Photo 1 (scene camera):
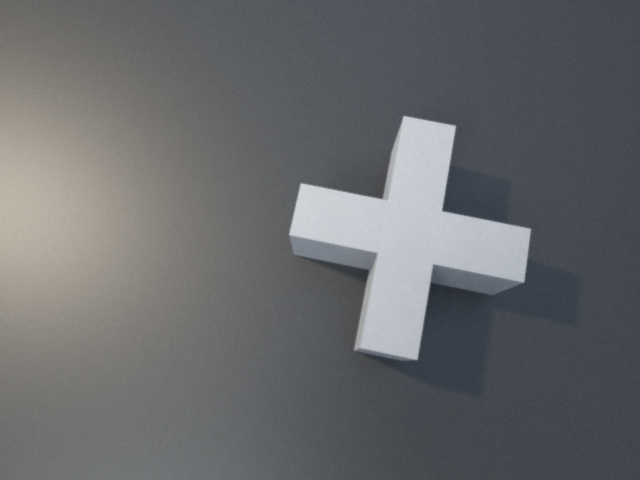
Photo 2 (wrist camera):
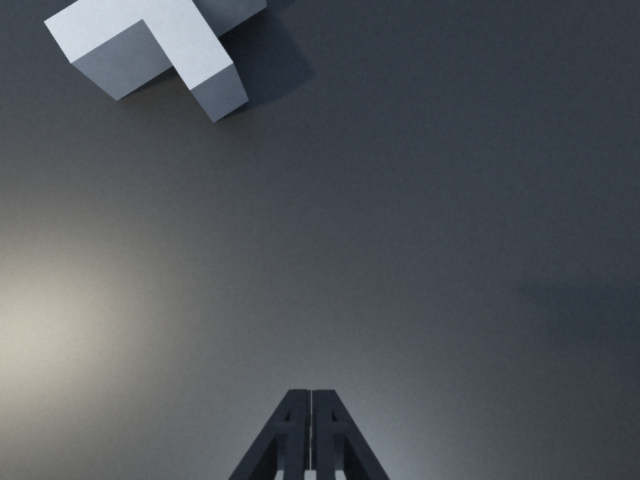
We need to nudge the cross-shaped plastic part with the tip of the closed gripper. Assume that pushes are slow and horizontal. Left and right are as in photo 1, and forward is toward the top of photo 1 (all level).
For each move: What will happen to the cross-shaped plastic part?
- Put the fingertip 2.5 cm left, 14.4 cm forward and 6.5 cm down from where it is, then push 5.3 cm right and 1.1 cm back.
It slides along with almost no turn.
